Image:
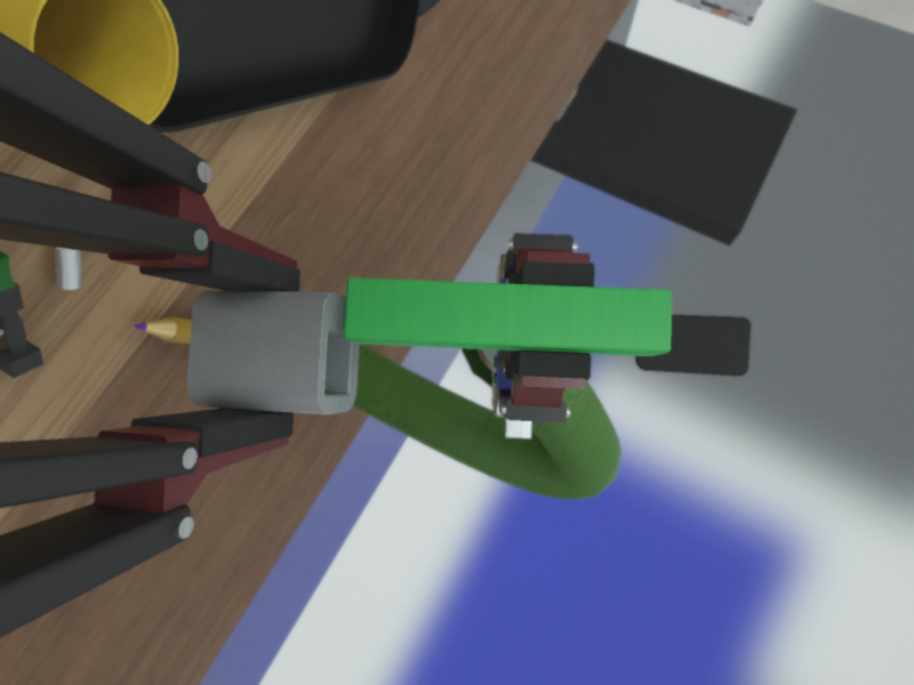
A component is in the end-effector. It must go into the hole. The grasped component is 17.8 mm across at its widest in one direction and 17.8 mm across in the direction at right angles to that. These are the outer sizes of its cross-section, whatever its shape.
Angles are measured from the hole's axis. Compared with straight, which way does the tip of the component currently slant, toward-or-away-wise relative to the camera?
Toward the camera
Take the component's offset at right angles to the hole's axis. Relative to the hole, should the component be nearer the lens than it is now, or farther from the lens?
Nearer
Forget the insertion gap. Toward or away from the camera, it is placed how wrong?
Too far away from the camera
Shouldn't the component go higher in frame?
No
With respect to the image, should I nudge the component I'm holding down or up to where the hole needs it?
down
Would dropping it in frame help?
Yes
